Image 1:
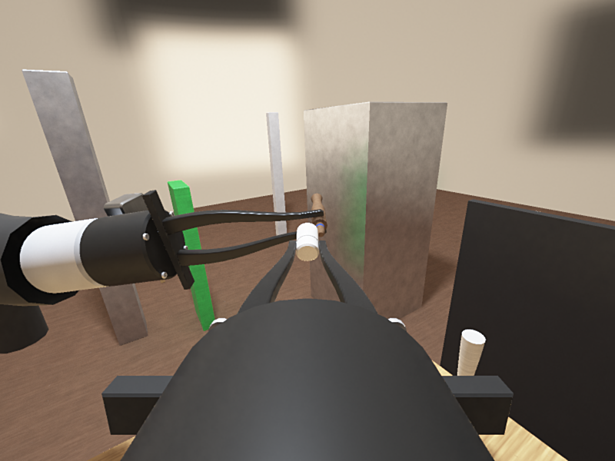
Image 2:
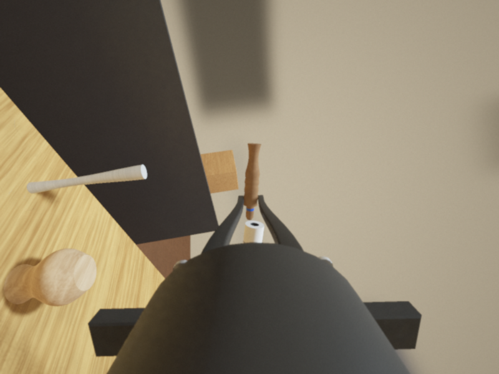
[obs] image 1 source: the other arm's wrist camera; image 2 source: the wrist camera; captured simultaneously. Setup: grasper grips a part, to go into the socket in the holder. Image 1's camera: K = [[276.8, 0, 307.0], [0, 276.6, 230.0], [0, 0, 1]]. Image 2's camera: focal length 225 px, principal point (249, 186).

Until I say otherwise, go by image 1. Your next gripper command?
Tilt the part's back end 4 deg to the near side, pivoting on its tip. Shift the part 9.4 mm left and 3.1 mm to the near side. Then slide it straight in.
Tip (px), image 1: (320, 234)
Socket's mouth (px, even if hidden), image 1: (307, 231)
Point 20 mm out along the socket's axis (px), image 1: (307, 216)
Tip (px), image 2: (249, 219)
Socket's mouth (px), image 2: (254, 224)
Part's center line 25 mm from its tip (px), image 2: (251, 190)
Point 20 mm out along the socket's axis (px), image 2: (258, 200)
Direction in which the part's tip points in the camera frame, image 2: [-0.06, 0.96, 0.27]
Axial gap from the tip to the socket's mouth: 0.2 mm
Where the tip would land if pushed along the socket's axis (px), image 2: (249, 219)
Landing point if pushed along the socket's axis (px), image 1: (320, 234)
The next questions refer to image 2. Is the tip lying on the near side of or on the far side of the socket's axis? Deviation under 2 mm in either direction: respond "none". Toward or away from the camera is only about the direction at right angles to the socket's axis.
Far side
